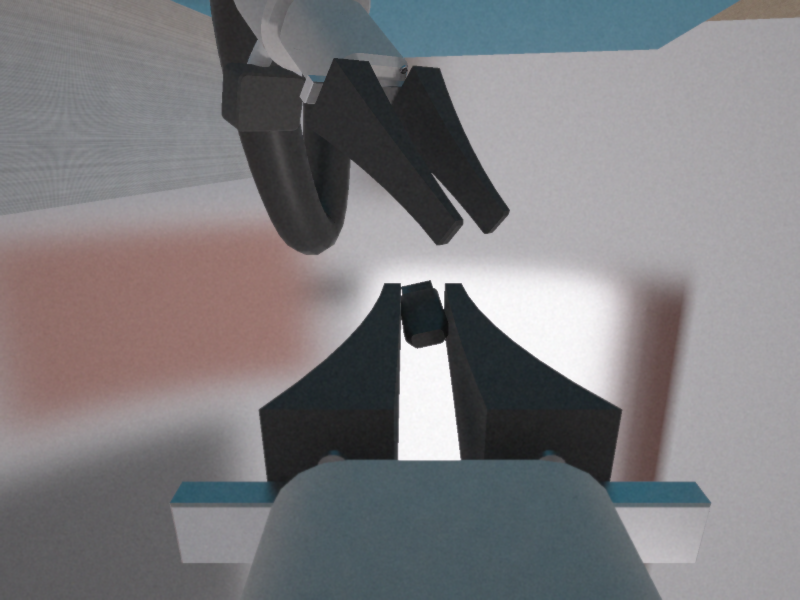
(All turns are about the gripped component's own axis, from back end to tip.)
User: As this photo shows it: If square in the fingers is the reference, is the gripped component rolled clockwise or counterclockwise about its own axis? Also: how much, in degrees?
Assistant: 12.1 deg counterclockwise
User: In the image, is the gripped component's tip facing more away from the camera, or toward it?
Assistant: Away
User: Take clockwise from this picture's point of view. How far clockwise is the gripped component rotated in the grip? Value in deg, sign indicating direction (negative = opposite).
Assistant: -12.1
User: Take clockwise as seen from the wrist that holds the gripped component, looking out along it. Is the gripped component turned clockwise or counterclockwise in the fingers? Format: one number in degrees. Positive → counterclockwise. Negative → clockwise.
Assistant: 12.1
